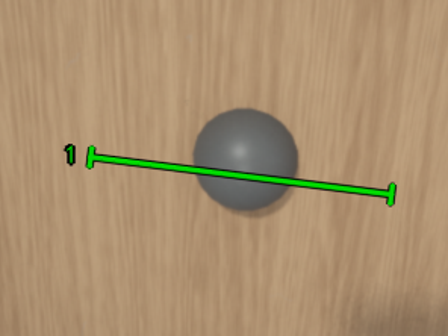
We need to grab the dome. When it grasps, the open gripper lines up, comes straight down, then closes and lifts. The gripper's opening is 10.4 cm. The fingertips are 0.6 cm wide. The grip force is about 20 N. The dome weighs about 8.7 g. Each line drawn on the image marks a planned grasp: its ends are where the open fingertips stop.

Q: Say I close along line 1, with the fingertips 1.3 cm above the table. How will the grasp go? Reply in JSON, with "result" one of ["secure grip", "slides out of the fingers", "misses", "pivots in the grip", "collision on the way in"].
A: {"result": "slides out of the fingers"}
